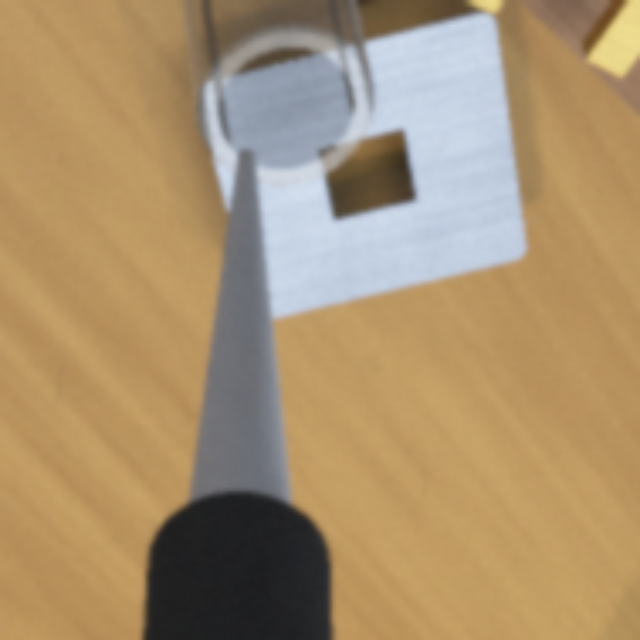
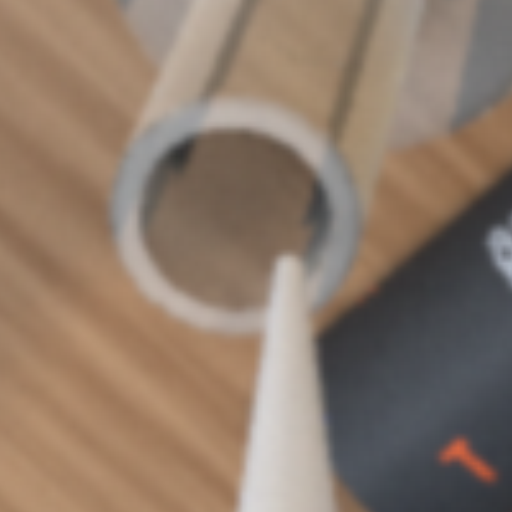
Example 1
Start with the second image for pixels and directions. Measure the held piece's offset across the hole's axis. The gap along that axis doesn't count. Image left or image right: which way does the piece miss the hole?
Image right

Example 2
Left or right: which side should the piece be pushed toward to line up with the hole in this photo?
left

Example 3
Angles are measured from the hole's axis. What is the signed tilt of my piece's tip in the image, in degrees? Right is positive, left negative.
-8°

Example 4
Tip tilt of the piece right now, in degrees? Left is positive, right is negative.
+8°

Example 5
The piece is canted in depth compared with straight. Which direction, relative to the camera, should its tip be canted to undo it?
Away from the camera
